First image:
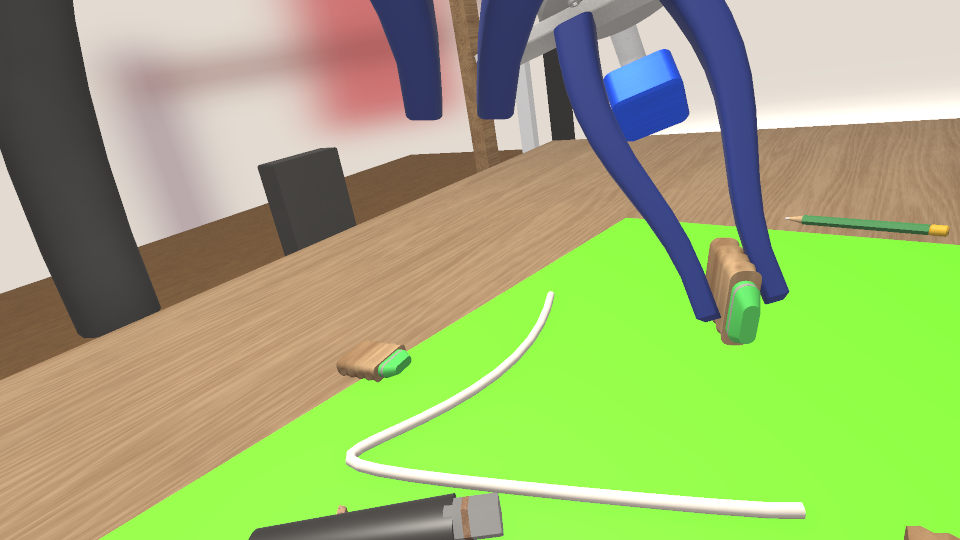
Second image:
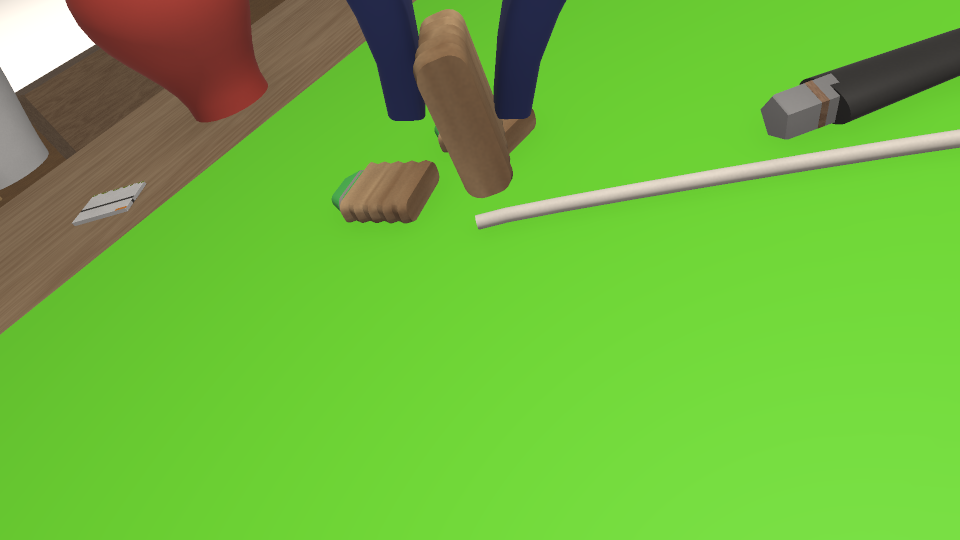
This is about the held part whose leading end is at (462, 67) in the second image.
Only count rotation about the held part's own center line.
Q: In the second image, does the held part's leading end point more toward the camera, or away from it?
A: Away
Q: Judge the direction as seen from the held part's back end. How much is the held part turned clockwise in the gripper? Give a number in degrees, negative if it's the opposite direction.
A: -21
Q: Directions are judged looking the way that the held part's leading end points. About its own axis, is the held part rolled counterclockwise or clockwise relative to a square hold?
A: Counterclockwise
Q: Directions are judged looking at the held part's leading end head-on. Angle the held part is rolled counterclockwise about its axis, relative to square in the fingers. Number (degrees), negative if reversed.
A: -21
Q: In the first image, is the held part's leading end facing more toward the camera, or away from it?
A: Toward
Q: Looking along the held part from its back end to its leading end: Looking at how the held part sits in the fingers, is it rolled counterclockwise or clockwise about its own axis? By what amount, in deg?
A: Counterclockwise, 21 degrees
